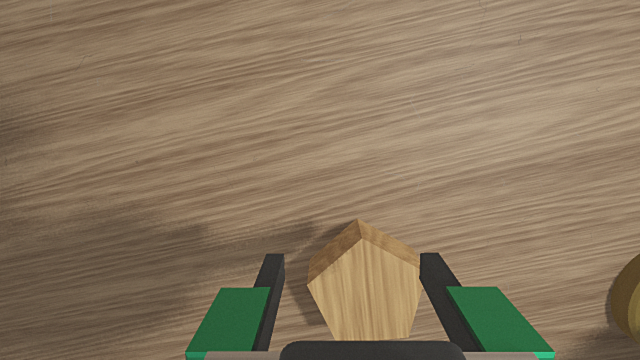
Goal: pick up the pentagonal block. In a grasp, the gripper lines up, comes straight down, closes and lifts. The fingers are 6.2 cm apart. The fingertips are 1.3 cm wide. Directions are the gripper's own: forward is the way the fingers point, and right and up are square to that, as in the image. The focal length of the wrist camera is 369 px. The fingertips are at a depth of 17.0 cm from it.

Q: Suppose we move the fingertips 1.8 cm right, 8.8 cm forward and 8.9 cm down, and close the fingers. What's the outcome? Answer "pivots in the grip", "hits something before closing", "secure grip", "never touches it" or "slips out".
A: secure grip
